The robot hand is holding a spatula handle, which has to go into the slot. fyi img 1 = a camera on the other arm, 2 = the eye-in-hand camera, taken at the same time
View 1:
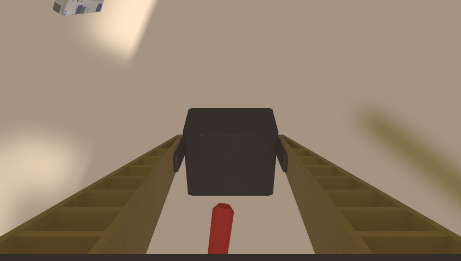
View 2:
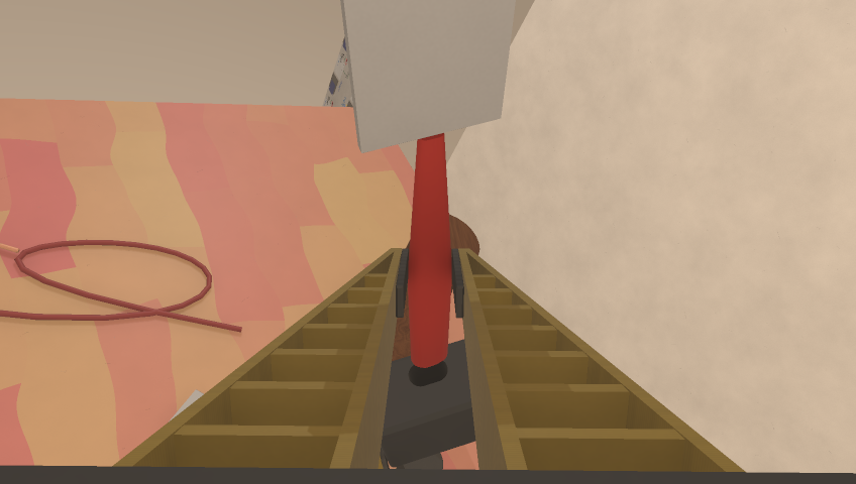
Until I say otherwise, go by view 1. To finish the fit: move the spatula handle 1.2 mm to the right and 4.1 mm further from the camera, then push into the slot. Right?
No. Tilt the spatula handle's rear end 6.1 degrees to the right, pivoting on its leading end. Roll it 4.6 degrees clockwise, as seen from its rear end. Then make that move, and slide it straight in.
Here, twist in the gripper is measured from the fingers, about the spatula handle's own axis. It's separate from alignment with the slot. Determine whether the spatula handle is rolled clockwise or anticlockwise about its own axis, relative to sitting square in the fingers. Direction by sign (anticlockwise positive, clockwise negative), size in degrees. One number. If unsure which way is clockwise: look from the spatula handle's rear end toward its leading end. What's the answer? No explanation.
21.0
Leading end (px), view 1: (223, 205)
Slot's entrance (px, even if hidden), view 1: (225, 177)
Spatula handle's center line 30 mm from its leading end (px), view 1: (219, 242)
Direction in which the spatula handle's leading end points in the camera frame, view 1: [0.11, -0.87, -0.49]
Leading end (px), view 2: (429, 360)
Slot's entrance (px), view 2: (428, 372)
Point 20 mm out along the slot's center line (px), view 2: (421, 347)
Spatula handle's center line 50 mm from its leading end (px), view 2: (429, 274)
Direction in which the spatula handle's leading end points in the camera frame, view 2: [0.00, 0.62, 0.79]
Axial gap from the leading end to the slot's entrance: 17.2 mm
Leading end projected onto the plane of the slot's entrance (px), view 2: (434, 381)
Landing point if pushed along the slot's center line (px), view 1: (223, 181)
